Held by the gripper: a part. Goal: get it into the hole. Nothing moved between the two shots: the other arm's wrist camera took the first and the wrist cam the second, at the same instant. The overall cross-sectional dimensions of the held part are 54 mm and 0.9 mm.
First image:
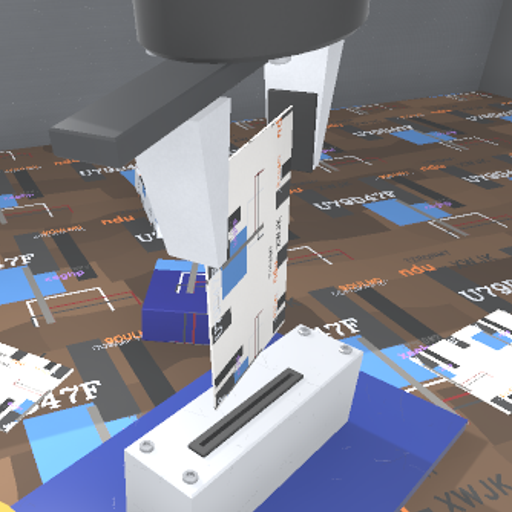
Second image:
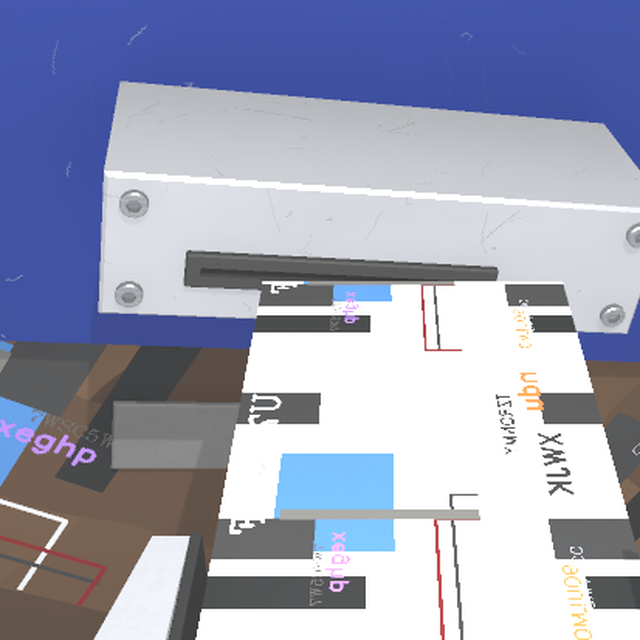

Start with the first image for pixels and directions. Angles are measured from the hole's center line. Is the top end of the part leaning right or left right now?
Left
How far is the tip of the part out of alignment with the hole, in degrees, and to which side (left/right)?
5 degrees, right
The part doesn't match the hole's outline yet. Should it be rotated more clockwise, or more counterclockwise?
It should be rotated more clockwise.
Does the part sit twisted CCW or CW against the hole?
It sits twisted 9° CCW.
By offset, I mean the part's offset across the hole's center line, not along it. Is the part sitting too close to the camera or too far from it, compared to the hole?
Too far
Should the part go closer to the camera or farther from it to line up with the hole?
Closer
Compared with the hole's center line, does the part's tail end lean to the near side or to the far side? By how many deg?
near side, 8 degrees
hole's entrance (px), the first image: (249, 407)
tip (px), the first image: (251, 362)
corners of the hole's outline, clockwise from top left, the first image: (199, 443), (289, 373), (293, 375), (203, 446)
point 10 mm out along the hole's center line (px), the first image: (252, 385)
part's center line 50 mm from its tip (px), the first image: (251, 249)
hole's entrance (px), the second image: (345, 279)
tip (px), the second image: (412, 282)
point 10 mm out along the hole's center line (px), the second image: (352, 310)
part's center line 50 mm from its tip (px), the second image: (422, 489)
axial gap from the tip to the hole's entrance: 11.0 mm
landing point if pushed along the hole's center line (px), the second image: (402, 249)
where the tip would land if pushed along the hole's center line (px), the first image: (249, 385)
